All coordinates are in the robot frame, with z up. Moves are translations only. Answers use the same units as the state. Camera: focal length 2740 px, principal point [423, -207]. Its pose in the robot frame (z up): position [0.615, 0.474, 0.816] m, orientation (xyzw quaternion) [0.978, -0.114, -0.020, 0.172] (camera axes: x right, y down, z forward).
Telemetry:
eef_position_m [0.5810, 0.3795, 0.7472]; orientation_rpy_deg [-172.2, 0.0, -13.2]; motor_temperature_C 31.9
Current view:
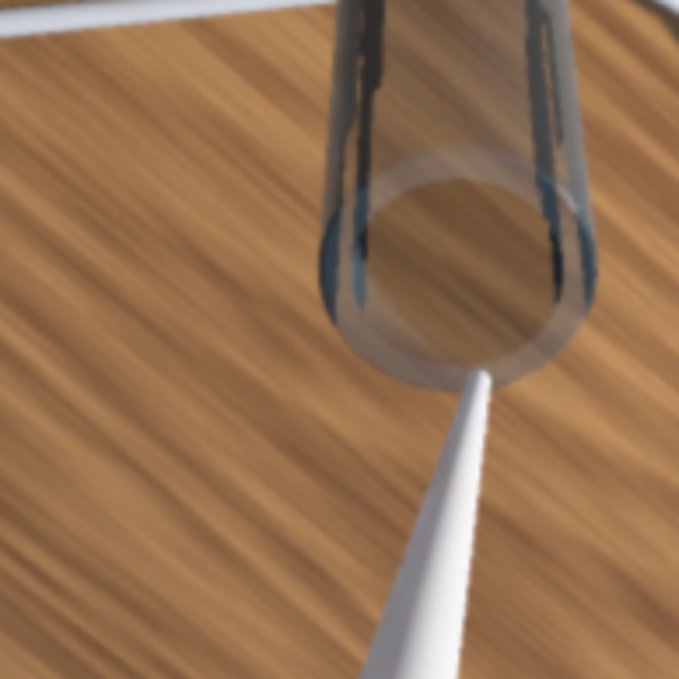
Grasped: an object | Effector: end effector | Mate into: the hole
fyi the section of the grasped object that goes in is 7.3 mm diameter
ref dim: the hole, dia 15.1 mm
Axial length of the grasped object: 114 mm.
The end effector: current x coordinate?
0.5810 m
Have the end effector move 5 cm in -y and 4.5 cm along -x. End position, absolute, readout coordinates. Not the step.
[0.5360, 0.3295, 0.7472]
